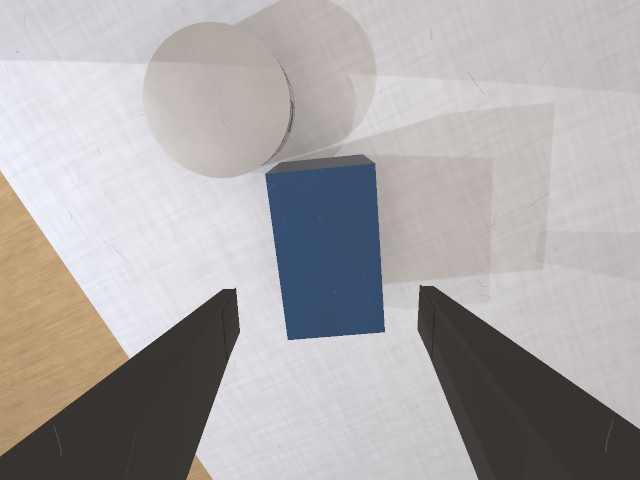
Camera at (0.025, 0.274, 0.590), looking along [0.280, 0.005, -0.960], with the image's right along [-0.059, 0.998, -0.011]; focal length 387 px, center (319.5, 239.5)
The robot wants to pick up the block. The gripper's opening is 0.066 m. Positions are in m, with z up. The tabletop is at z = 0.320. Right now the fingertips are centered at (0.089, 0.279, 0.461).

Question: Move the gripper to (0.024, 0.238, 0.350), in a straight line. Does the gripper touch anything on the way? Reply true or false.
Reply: true

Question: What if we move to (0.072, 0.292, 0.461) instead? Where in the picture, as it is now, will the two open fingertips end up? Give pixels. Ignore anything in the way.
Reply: (272, 268) and (459, 265)
